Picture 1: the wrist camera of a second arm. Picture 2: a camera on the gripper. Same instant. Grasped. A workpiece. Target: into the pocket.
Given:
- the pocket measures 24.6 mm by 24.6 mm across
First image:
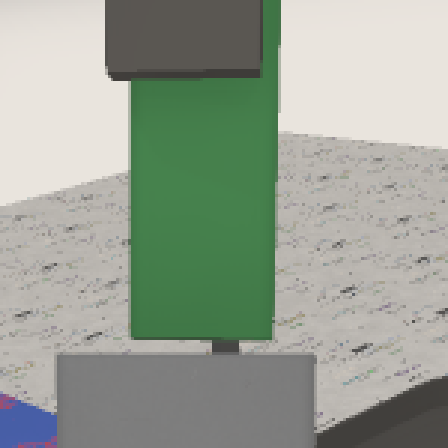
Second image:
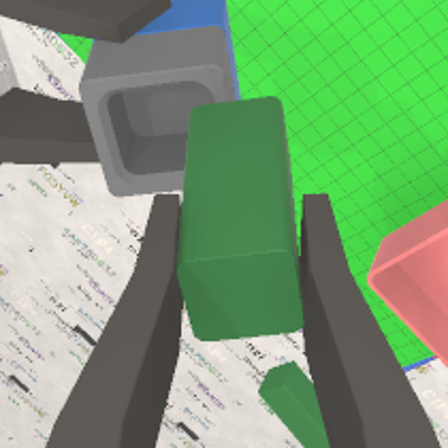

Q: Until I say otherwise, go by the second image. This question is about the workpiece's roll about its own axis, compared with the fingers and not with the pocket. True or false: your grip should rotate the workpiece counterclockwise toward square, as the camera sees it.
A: False
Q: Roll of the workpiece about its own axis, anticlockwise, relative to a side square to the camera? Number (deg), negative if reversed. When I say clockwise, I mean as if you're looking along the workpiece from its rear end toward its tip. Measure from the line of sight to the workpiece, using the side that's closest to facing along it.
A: 9
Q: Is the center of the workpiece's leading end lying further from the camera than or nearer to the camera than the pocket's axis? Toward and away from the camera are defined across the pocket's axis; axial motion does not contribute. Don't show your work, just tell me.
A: nearer
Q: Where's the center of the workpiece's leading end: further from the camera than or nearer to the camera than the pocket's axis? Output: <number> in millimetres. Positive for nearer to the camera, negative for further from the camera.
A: 1.9
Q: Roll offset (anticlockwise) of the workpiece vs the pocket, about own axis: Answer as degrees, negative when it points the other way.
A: 1
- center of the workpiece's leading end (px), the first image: (200, 340)
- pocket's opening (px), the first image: (185, 353)
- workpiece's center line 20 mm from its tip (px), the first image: (201, 214)
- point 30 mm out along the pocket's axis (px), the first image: (185, 141)
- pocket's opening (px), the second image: (162, 135)
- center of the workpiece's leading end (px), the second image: (241, 139)
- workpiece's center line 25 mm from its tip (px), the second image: (241, 202)
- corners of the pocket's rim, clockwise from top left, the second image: (102, 98), (203, 86), (219, 170), (125, 181)
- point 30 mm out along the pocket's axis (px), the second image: (152, 210)
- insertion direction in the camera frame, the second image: [0.00, -0.64, 0.77]
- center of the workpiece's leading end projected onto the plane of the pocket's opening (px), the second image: (241, 135)
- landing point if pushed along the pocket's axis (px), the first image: (200, 354)
